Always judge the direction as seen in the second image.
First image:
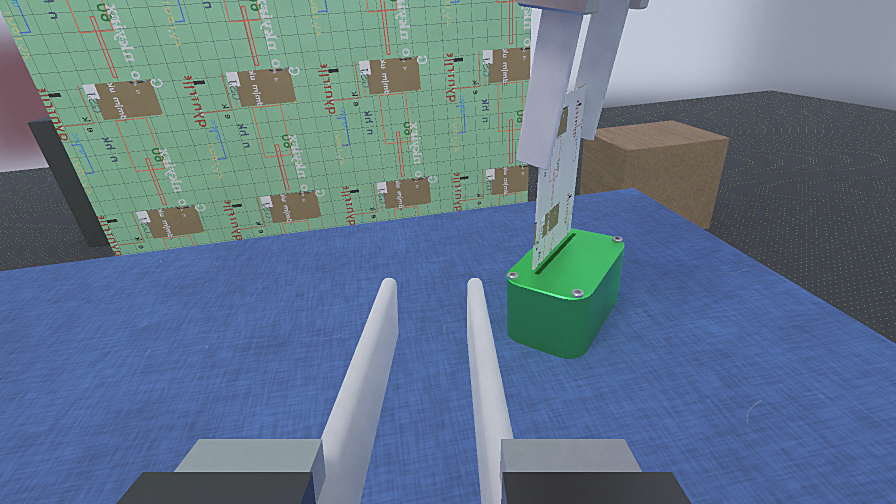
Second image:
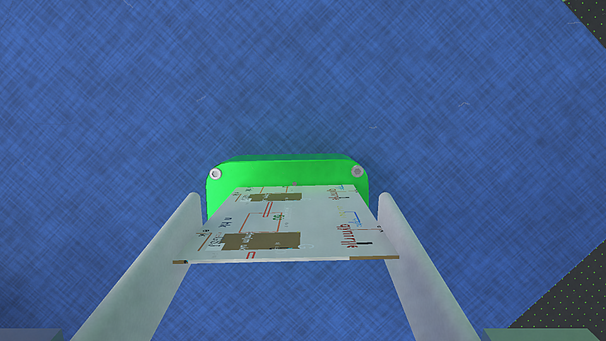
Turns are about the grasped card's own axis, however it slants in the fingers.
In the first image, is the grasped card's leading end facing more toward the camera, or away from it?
Away
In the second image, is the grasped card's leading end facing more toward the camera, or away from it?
Away
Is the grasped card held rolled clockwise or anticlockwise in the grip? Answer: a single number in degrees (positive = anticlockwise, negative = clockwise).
+1
